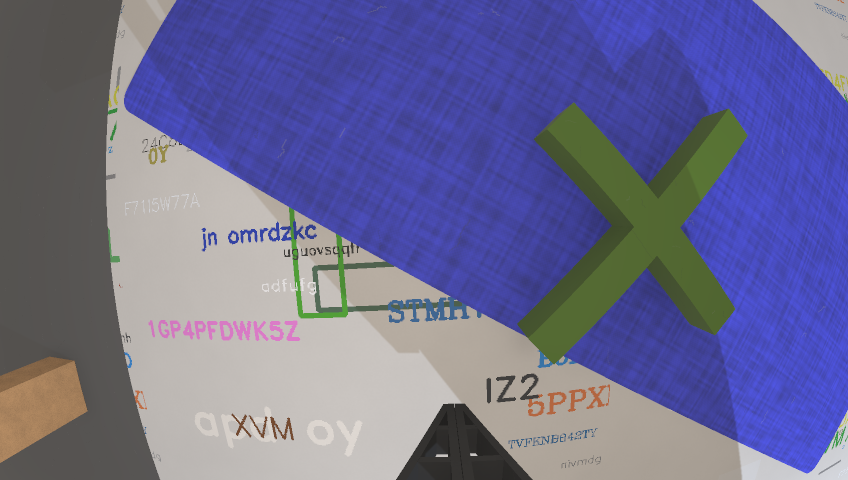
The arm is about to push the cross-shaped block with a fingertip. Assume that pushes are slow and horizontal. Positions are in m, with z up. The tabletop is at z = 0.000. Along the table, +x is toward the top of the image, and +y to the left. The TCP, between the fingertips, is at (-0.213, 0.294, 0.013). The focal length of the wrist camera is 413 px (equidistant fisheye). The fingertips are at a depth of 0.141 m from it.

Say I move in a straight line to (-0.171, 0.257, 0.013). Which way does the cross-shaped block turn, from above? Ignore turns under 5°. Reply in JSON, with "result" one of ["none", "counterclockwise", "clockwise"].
{"result": "none"}
